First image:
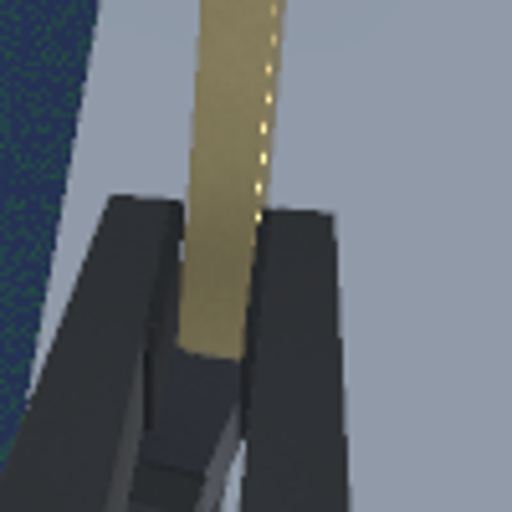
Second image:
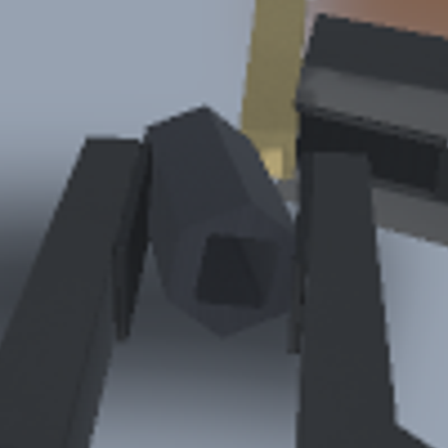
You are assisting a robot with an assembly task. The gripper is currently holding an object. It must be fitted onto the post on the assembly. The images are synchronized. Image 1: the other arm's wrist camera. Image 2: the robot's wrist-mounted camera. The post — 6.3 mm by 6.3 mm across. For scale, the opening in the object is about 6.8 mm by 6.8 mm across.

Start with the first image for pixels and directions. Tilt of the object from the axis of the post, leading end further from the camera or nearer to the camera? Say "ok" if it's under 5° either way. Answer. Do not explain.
further
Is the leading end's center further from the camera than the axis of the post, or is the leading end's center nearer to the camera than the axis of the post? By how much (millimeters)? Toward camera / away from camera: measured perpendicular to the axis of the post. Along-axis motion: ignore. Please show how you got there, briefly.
The first image: leading end at [221, 323], post at [217, 346]
The second image: leading end at [193, 162], post at [265, 162]
Let g be the gap along the axis, d the offset away from the first image's camera, and s the offset to the right in the first image
s ≈ 0.2 mm
In the first image it looks -2.2 mm out along the axis: 0.86 g - 0.52 d = -2.2
In the second image it looks -7.7 mm across the axis (right is positive): -0.99 d - 0.12 s = -7.7
Solving: g = 2.1 mm, d = 7.8 mm
So: 7.8 mm further
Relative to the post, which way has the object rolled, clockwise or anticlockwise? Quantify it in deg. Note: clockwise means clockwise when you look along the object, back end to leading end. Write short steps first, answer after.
Across its leading end, its midline runs from [160, 300] to [280, 346]
Matched to the post, that would run from [162, 297] to [280, 350]
So it's rolled about 11° clockwise
So: 11° clockwise
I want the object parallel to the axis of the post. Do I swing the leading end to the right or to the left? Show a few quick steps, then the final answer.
Leading end at [221, 323]
10 mm back along its center line: [181, 414]
If it were straight, that would be at [214, 411]
The difference has a component of 32.0 px to the left
At about 10.19 px/mm, that's 32.0 / 10.19 = 3.1 mm
Its back end leans asin(3.1 / 10) = 18° that way, so its leading end points to the right
So: left
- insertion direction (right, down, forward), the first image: [0.09, -0.92, -0.38]
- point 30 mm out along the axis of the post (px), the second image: [244, 365]
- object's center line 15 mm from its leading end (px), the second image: [215, 219]
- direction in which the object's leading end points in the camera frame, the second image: [-0.23, -0.32, 0.92]
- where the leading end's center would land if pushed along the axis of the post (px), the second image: [195, 149]
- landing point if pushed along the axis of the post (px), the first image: [222, 304]
